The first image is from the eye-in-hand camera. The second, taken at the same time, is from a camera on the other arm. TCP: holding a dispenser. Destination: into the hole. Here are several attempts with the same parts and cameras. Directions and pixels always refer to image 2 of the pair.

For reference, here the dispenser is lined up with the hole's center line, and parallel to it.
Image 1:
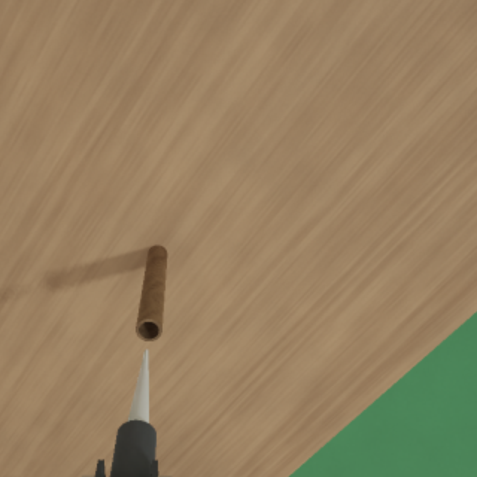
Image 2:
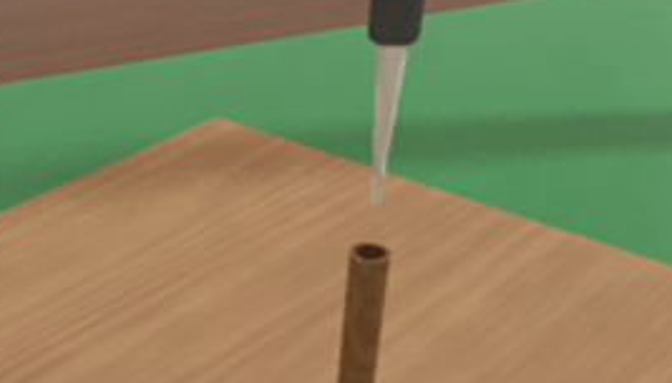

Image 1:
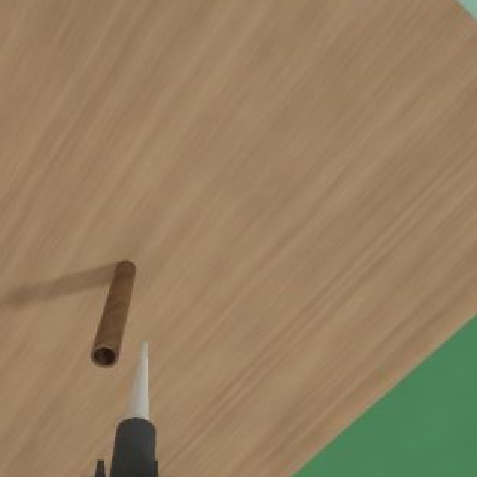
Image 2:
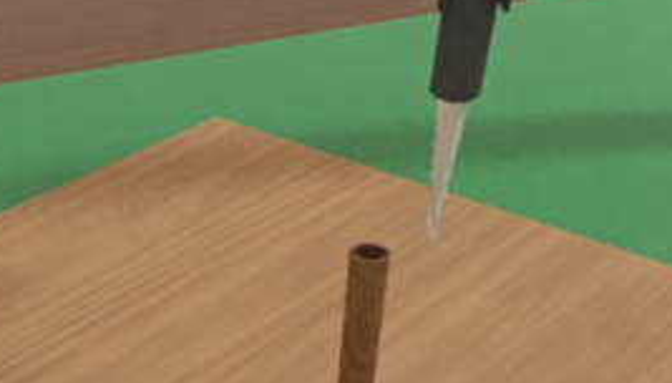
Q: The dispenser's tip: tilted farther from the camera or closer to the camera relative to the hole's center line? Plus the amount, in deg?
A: Farther, 2.8 degrees
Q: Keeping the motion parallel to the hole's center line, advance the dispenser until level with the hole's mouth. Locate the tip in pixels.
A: (429, 243)
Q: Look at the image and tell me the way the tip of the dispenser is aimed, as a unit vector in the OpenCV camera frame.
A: [0.06, 0.79, 0.62]

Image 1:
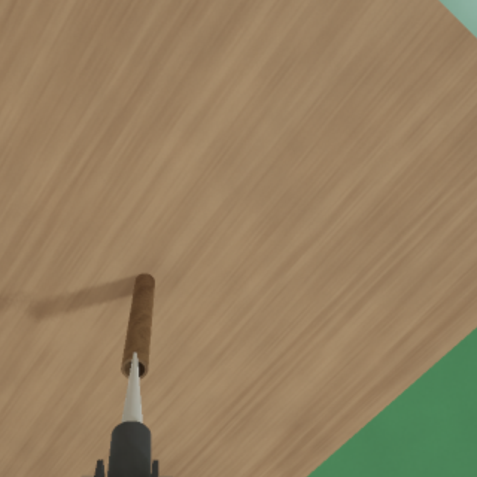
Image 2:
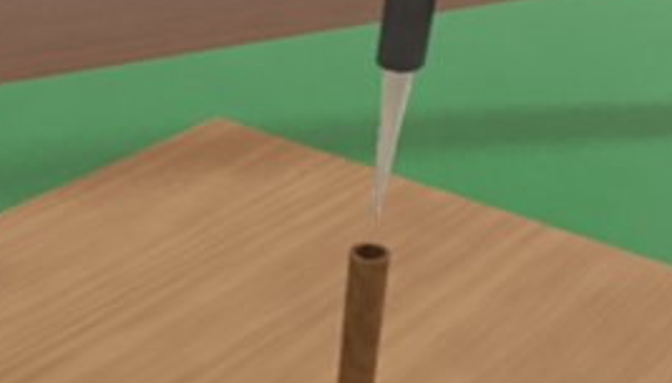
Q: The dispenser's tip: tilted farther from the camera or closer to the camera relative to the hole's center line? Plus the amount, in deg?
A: Closer, 1.0 degrees
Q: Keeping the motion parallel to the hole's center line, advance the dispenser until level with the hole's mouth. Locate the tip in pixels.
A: (373, 233)
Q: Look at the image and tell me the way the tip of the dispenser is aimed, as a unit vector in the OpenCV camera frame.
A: [0.01, 0.82, 0.57]
